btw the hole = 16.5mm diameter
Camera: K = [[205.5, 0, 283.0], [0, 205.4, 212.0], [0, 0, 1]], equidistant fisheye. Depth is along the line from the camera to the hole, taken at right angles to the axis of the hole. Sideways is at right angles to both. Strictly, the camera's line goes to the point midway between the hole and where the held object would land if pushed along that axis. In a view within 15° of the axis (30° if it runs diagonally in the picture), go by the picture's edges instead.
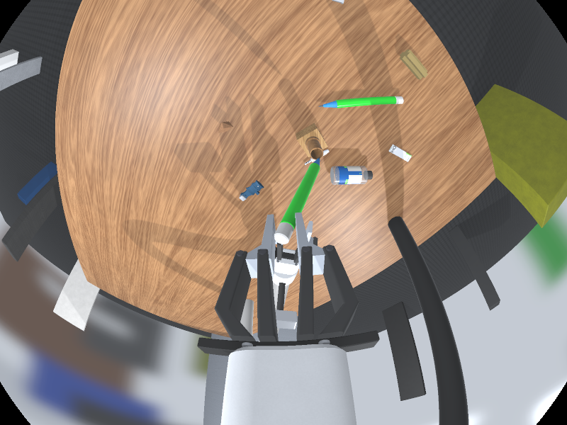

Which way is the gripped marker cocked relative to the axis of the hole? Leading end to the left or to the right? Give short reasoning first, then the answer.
Leading end at [319, 157]
50 mm back along its center line: [310, 177]
If it were straight, that would be at [326, 177]
The difference has a component of 15.6 px to the left
At about 0.89 px/mm, that's 15.6 / 0.89 = 17.5 mm
Its tail end leans asin(17.5 / 50) = 20° that way, so its leading end points to the right
So: right
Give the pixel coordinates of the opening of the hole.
[316, 153]
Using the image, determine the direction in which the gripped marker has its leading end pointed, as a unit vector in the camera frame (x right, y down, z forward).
[0.34, -0.65, 0.67]
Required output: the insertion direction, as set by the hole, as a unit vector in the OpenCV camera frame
[-0.02, -0.66, 0.75]
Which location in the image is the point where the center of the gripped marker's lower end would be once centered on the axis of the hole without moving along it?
[318, 157]
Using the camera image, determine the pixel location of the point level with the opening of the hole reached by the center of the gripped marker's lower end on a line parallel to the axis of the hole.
[318, 153]
